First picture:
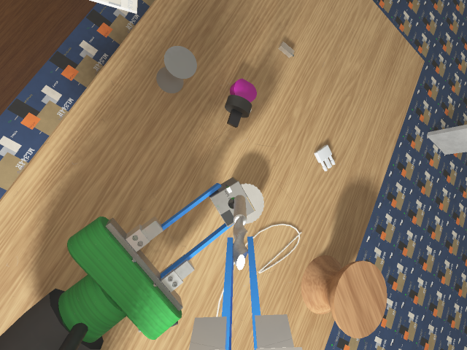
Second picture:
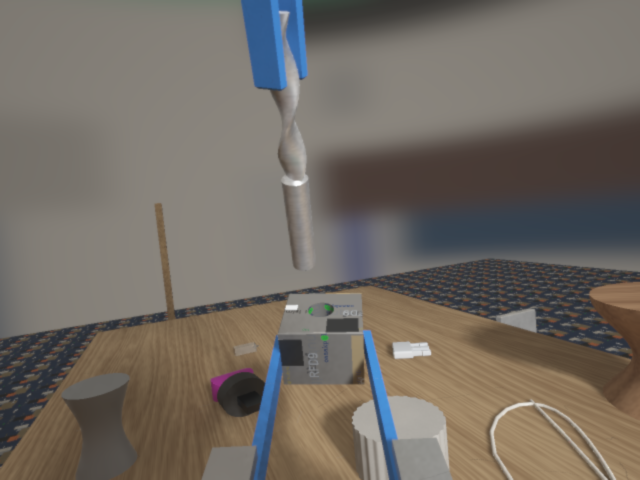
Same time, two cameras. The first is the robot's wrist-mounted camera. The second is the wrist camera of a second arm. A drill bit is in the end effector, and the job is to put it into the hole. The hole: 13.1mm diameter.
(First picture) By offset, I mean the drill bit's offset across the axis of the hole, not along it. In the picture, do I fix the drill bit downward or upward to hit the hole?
Fix it downward in the picture.
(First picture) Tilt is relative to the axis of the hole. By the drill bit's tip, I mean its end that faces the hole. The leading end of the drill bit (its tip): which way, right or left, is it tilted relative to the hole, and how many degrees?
Right, 12°
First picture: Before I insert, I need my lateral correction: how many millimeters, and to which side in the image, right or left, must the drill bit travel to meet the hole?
1.4 mm, left
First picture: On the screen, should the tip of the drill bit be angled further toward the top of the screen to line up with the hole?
No
